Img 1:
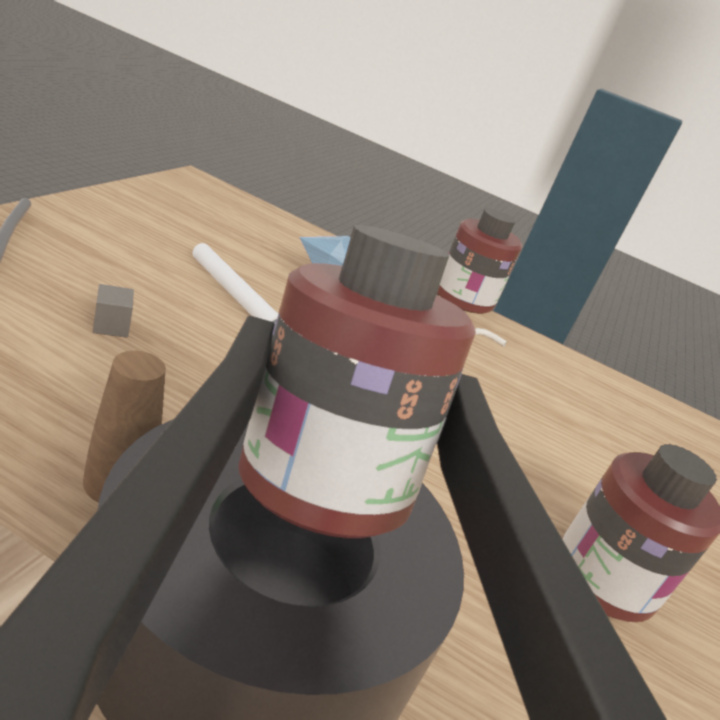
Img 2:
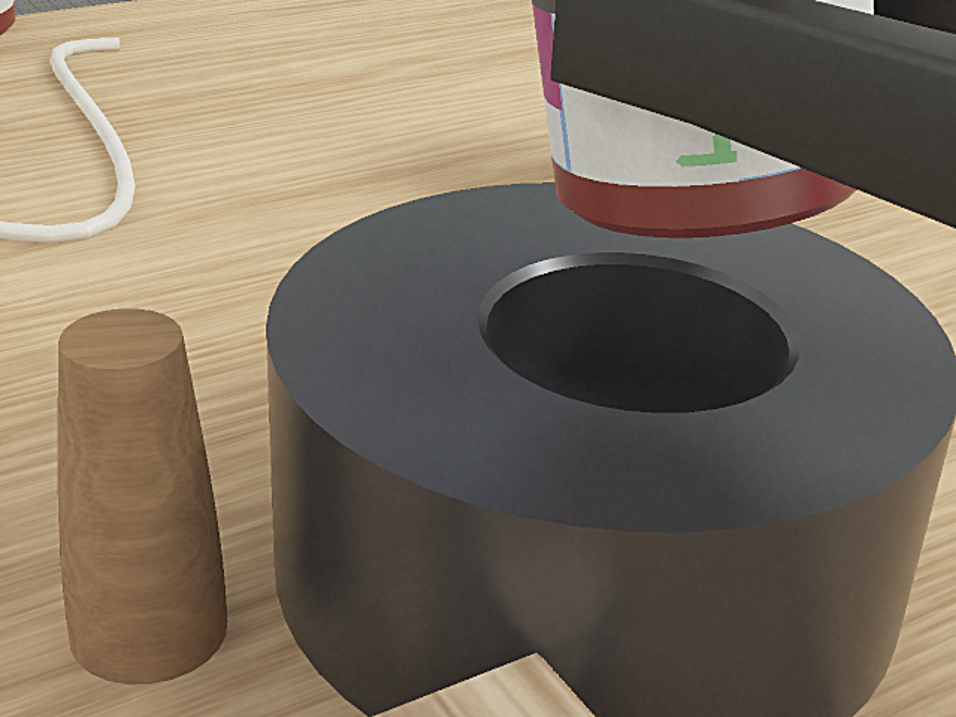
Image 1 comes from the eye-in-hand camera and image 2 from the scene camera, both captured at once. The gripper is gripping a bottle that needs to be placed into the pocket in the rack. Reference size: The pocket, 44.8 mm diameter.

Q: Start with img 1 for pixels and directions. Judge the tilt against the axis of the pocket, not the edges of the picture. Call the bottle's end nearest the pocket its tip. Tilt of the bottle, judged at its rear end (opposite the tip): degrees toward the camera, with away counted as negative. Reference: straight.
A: -12°
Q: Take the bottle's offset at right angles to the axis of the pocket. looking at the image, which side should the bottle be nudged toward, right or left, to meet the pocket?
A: left
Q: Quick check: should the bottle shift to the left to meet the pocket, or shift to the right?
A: It should shift to the left.
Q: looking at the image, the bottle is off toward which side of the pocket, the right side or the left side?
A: the right side
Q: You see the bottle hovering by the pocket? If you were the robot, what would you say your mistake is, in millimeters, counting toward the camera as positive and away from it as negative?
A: +8.1 mm
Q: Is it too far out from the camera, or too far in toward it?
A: Too far in toward the camera, 8.1 mm.
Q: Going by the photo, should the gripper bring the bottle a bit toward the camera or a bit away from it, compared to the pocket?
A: A bit away from the camera, 8.1 mm.
